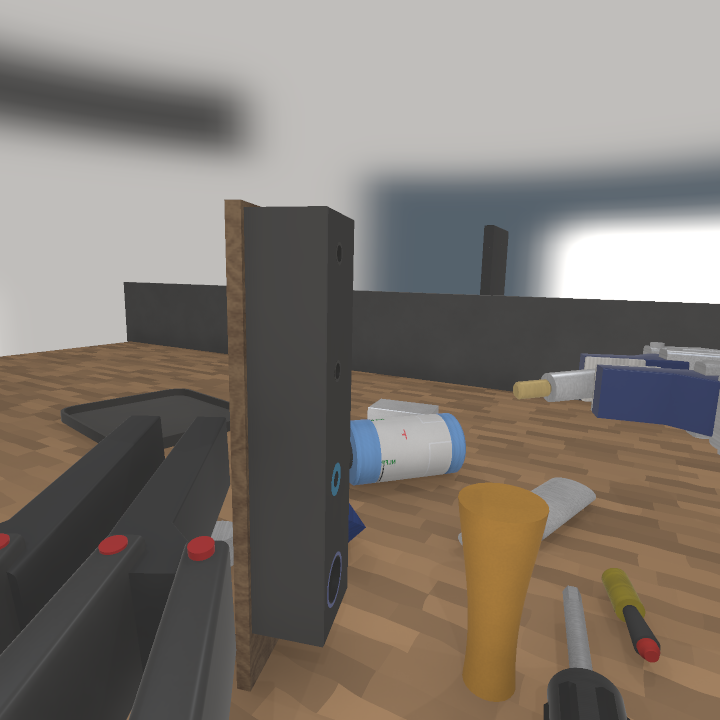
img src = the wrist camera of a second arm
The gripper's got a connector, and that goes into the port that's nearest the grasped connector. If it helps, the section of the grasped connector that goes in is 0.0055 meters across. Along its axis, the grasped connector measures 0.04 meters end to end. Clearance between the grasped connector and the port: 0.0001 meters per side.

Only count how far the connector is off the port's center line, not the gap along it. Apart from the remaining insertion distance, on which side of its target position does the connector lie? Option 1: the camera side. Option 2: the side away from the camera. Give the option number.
1
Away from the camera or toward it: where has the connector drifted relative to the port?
Toward it
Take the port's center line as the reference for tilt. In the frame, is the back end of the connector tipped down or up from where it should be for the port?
up
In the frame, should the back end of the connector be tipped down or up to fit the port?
down
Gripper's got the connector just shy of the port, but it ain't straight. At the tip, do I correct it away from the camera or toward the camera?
Away
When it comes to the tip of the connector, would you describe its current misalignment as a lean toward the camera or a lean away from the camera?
Toward
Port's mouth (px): (337, 371)
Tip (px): (515, 390)
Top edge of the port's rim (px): (338, 362)
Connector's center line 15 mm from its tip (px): (559, 386)
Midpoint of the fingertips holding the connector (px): (588, 383)
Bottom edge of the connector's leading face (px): (516, 396)
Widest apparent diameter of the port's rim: 17 px
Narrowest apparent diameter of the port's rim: 4 px
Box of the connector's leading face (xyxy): [512, 384, 518, 396]
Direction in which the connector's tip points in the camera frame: [-0.98, 0.08, -0.16]
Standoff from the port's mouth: 58.5 mm
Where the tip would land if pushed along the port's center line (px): (334, 378)
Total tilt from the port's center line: 23°
